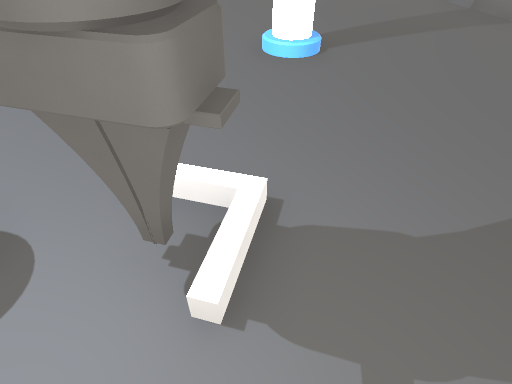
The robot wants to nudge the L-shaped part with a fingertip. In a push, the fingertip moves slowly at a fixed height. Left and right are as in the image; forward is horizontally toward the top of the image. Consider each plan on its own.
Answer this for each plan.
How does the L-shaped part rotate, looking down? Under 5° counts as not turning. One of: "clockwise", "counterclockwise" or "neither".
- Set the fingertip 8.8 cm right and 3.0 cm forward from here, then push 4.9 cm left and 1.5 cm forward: counterclockwise
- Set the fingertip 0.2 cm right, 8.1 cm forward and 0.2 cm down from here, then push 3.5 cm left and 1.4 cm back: counterclockwise
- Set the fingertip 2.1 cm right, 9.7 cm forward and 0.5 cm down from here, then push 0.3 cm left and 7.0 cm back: counterclockwise
